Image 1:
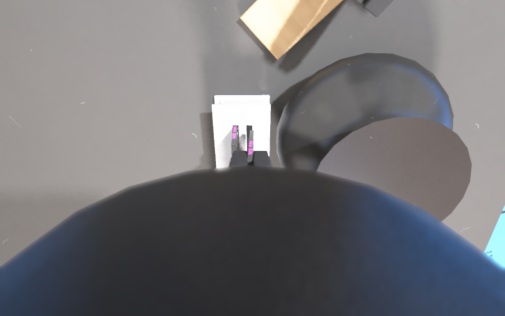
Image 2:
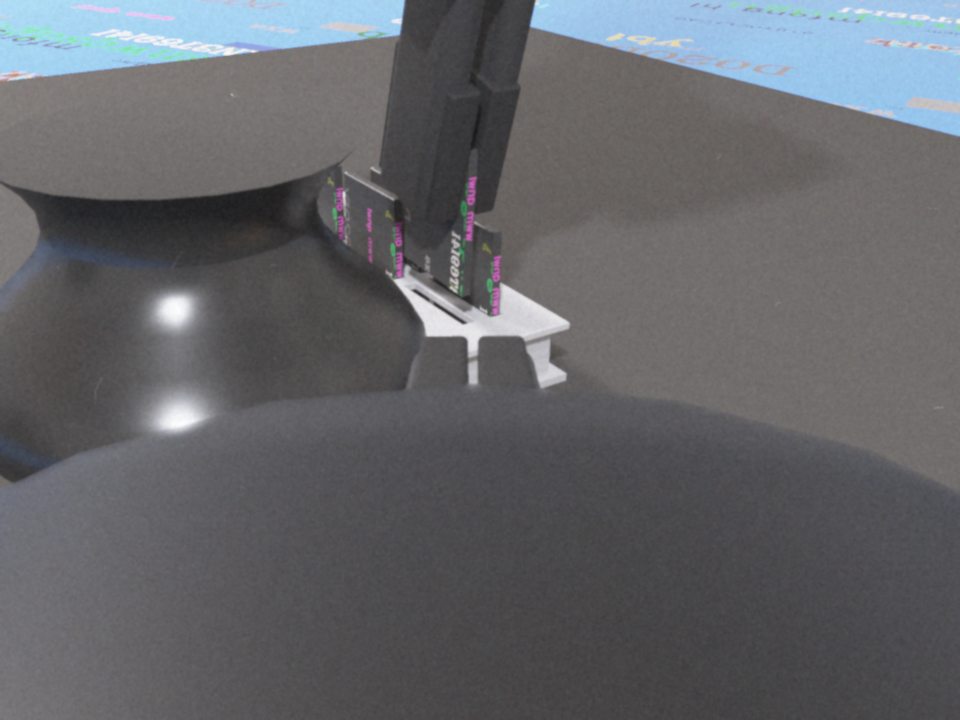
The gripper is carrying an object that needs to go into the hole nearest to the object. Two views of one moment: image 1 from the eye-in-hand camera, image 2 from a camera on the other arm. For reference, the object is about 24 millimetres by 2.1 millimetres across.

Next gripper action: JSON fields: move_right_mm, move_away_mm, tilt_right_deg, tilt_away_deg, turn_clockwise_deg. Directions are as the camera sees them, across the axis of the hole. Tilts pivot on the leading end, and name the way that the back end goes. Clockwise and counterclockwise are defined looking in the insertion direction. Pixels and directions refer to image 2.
{"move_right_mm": 0.5, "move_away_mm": 1.7, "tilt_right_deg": -2, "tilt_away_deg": 2, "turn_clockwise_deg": 0}
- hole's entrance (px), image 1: (249, 146)
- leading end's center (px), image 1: (251, 151)
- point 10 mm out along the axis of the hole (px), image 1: (249, 155)
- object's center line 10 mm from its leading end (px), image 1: (251, 160)
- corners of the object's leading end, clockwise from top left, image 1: (249, 130), (254, 130), (253, 171), (250, 171)
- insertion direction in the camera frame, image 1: [0.01, -0.51, 0.86]
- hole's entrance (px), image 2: (438, 302)
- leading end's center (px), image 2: (435, 275)
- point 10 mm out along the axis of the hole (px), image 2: (438, 260)
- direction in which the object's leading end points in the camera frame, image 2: [-0.06, 0.88, 0.48]
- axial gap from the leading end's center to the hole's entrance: 7.3 mm
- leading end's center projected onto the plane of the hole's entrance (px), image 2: (435, 305)
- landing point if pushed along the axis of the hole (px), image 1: (252, 144)

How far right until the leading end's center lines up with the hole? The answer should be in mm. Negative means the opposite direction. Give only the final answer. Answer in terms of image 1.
-1.3

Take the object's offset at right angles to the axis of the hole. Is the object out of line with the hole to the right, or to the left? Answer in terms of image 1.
right

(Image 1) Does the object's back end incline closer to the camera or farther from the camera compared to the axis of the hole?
closer

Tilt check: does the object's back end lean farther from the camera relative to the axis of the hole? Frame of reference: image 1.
no
